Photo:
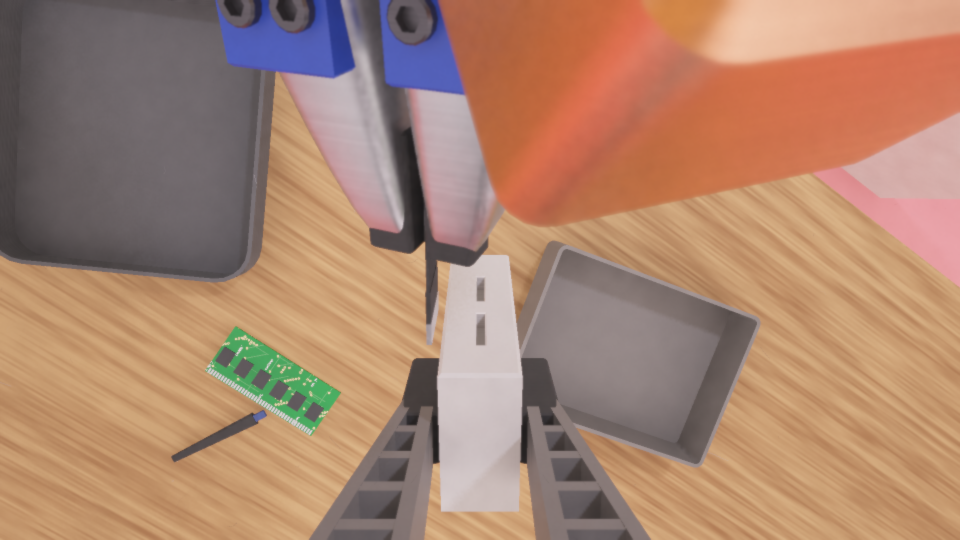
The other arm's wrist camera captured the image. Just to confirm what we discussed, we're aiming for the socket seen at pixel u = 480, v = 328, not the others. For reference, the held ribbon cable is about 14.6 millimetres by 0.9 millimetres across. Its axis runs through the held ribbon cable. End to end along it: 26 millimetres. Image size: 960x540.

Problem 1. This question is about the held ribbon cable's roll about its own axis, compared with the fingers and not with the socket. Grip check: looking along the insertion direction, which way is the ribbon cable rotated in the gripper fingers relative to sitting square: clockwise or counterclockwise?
Counterclockwise
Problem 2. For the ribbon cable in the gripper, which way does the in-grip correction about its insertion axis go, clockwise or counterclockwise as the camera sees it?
clockwise
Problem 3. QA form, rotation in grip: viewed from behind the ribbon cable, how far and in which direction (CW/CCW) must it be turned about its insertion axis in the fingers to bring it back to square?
21° CW
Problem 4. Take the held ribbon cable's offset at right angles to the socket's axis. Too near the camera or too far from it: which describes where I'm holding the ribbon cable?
Too near the camera.
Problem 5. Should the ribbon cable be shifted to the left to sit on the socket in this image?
No
